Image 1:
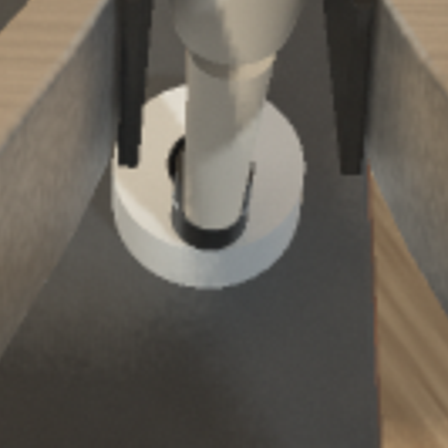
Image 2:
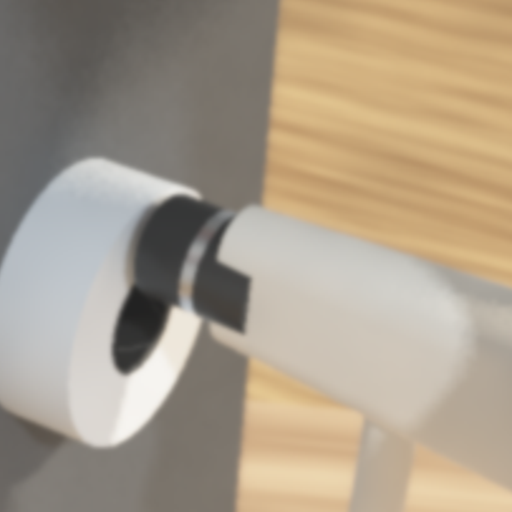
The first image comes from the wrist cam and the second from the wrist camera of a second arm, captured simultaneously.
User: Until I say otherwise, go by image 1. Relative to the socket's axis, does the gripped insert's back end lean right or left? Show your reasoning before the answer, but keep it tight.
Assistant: Tip at (208, 218)
30 mm back along its center line: (229, 40)
If it were straight, that would be at (219, 48)
The difference has a component of 10.2 px right
At about 10.57 px/mm, that's 10.2 / 10.57 = 1.0 mm
Its back end leans asin(1.0 / 30) = 2° that way, so its tip points left
Answer: Right
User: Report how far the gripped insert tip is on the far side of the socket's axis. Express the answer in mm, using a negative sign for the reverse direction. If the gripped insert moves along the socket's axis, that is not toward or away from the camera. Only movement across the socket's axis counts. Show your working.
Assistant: Image 1: tip at (208, 218), socket at (209, 164)
Image 2: tip at (162, 242), socket at (143, 319)
Let g be the gap along the axis, d the offset away from image 1's camera, and s the offset to the right in image 1
s ≈ 0.3 mm
In image 1 it looks -5.5 mm out along the axis: 0.53 g + 0.85 d = -5.5
In image 2 it looks -0.7 mm out along the axis: 0.91 g + 0.25 d - 0.34 s = -0.7
Solving: g = 1.4 mm, d = -7.3 mm
Answer: -7.3
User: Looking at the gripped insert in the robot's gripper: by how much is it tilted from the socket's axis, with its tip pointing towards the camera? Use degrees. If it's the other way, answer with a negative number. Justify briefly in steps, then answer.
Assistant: If it were straight, the gripped insert would be seen about 31° from end-on
It's seen about 33° from end-on
Its back end leans 33 - 31 = 2° farther from the camera, so its tip points closer to the camera
Answer: 2
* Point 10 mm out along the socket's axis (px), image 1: (212, 111)
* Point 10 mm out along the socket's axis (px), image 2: (257, 362)
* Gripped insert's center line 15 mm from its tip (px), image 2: (337, 315)
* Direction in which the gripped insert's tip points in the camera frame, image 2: [-0.81, -0.40, 0.43]
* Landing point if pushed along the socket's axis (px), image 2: (146, 236)
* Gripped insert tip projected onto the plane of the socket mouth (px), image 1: (208, 225)
